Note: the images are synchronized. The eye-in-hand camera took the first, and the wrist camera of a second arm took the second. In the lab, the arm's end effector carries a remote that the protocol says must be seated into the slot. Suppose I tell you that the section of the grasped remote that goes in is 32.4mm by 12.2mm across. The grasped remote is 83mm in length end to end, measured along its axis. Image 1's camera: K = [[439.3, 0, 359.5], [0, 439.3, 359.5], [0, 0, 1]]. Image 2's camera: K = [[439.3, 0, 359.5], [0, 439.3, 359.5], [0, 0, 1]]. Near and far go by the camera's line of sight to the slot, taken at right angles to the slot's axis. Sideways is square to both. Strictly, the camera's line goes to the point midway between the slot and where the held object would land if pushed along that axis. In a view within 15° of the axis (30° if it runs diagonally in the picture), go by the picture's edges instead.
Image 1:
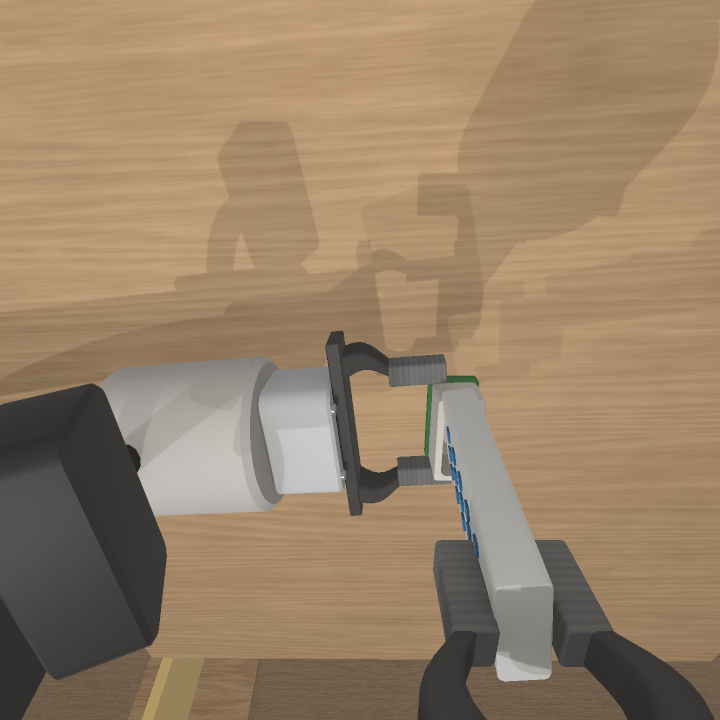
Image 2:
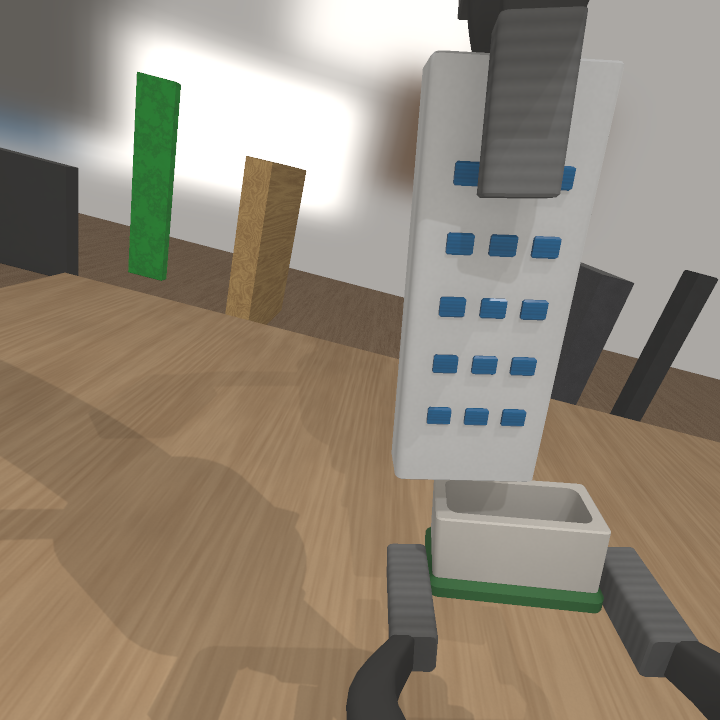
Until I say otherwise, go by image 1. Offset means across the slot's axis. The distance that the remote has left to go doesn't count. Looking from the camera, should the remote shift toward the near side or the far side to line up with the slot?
Far side
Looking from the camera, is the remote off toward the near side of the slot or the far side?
Near side
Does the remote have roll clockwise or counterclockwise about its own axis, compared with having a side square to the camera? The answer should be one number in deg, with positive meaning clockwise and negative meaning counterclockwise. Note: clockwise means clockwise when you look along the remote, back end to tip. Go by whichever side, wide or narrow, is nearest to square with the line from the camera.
9.8
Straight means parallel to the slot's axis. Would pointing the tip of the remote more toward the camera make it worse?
Yes
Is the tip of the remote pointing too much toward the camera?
Yes
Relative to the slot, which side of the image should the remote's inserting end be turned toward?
Left
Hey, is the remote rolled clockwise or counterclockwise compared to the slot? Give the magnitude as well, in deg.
counterclockwise, 8.9 degrees
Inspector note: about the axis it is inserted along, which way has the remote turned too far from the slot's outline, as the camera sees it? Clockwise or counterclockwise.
counterclockwise
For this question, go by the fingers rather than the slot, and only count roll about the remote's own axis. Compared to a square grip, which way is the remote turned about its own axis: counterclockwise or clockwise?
counterclockwise
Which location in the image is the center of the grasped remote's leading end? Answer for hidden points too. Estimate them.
(460, 425)
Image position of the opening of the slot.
(459, 442)
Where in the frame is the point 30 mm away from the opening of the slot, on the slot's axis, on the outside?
(476, 488)
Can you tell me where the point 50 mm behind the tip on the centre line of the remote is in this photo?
(489, 522)
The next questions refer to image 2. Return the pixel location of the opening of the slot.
(514, 499)
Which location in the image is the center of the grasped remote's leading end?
(459, 466)
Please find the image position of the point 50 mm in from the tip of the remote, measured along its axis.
(490, 257)
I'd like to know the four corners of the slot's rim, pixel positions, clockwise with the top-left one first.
(444, 479), (576, 488), (596, 524), (447, 512)
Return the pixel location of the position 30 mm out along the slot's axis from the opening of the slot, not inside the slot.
(529, 390)
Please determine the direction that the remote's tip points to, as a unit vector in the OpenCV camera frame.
[-0.04, 0.93, 0.36]
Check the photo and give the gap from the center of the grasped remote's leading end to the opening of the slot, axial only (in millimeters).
10.4 mm
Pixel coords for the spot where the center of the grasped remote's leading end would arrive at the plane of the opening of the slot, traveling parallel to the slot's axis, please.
(456, 501)
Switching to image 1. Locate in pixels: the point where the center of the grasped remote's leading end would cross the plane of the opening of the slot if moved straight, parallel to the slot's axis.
(455, 412)
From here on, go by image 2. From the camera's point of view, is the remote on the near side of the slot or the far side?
The near side.
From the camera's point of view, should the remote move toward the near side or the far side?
Toward the far side.
